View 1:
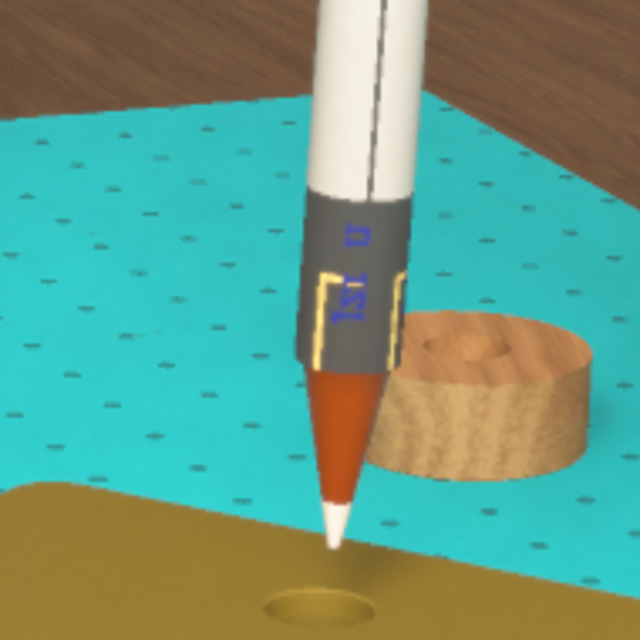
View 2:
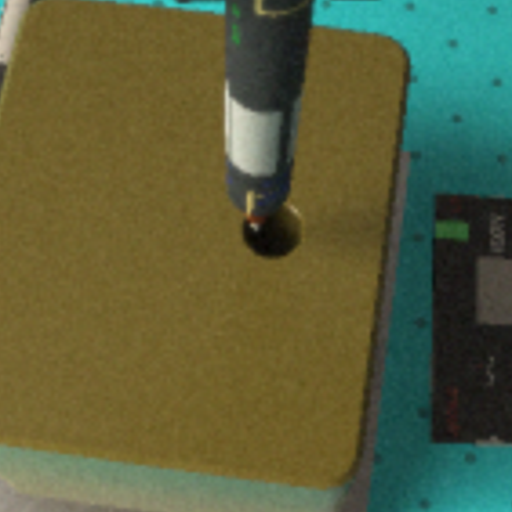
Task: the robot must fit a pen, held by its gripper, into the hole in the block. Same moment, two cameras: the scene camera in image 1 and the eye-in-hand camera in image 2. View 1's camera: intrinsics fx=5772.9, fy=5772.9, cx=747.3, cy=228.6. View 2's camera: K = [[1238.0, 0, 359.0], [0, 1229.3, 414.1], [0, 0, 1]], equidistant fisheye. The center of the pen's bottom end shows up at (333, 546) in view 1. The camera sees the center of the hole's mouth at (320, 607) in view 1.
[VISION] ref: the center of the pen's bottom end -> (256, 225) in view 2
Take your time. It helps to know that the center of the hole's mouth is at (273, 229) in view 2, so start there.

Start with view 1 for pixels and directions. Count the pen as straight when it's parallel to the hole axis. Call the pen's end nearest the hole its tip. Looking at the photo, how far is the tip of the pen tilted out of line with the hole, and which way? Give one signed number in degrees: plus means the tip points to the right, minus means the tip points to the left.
-2°
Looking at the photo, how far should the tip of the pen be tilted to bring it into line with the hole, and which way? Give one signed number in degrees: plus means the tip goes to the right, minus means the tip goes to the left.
2°
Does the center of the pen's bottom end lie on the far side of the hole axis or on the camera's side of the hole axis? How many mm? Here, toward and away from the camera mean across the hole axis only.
camera's side, 4 mm
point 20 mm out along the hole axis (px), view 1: (328, 410)
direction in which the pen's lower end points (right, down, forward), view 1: [-0.09, 0.96, 0.26]
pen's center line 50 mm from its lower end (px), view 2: (263, 101)
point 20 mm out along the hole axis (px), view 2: (274, 186)
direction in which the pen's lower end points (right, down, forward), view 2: [-0.10, 0.19, 0.98]
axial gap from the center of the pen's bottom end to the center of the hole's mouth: 8 mm
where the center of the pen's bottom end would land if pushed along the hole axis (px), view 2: (256, 240)
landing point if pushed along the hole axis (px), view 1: (330, 620)
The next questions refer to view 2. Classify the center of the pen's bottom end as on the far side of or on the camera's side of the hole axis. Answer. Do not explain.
camera's side
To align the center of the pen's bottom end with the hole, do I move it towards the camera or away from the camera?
away
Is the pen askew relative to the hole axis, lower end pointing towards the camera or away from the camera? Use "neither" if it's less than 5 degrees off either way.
neither
